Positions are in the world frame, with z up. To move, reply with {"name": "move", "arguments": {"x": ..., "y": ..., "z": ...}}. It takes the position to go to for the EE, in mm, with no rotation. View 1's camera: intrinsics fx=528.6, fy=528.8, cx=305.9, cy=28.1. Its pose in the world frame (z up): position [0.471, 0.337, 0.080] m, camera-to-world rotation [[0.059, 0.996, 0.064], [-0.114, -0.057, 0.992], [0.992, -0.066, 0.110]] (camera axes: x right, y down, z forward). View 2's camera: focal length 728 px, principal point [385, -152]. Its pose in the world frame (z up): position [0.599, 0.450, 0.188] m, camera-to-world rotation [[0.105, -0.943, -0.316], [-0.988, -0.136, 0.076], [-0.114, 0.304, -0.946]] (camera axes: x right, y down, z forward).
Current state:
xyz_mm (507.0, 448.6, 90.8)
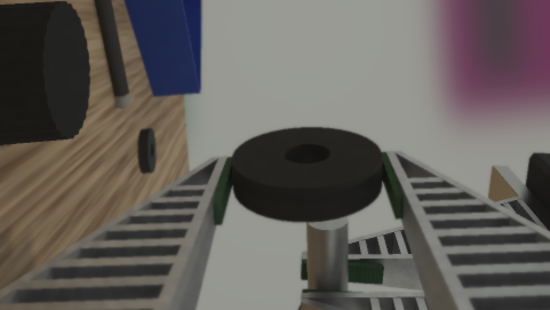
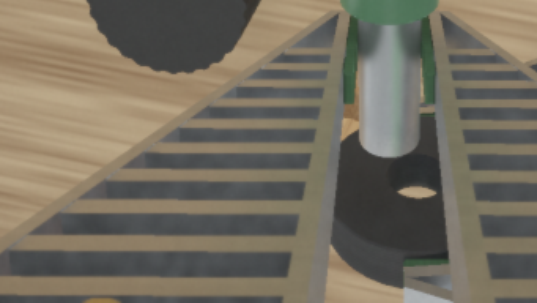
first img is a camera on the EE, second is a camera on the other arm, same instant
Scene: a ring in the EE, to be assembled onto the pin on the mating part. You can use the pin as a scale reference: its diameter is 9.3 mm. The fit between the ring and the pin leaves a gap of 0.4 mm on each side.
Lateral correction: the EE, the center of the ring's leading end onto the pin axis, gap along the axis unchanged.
{"name": "move", "arguments": {"x": 506.7, "y": 452.7, "z": 95.5}}
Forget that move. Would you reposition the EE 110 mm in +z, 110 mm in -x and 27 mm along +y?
{"name": "move", "arguments": {"x": 397.0, "y": 475.6, "z": 200.8}}
